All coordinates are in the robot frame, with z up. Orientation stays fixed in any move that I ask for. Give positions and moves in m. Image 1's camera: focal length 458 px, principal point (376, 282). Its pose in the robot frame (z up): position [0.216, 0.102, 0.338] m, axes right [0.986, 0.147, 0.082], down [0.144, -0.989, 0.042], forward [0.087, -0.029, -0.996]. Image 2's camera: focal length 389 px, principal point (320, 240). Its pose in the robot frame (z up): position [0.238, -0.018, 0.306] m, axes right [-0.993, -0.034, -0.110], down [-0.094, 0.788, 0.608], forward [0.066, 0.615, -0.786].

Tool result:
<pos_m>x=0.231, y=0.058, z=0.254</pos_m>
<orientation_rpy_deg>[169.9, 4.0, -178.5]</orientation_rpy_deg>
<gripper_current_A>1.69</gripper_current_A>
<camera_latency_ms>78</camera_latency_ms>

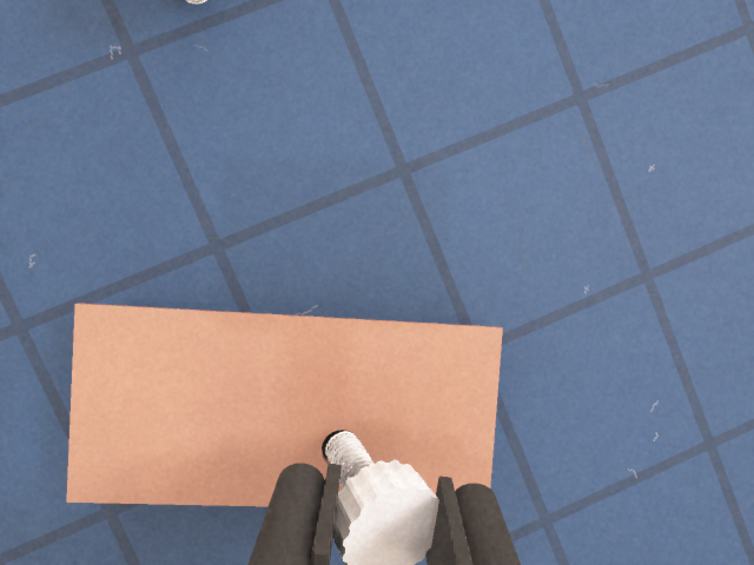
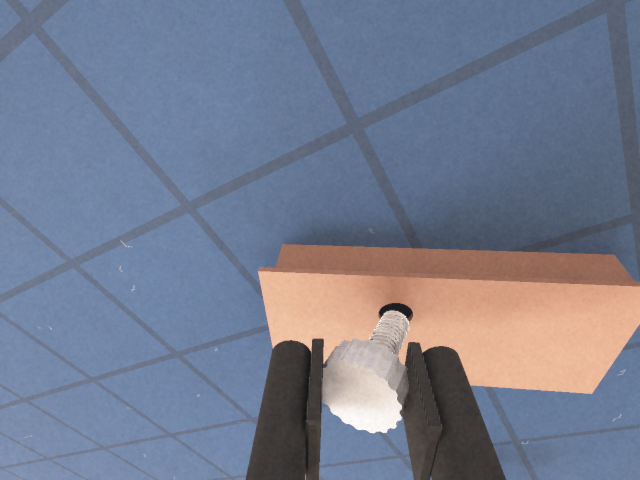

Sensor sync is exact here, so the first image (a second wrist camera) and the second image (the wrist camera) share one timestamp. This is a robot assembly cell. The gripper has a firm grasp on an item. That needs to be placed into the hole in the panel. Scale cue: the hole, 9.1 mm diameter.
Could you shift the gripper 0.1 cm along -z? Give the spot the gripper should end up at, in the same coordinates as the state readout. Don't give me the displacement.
x=0.231, y=0.058, z=0.253
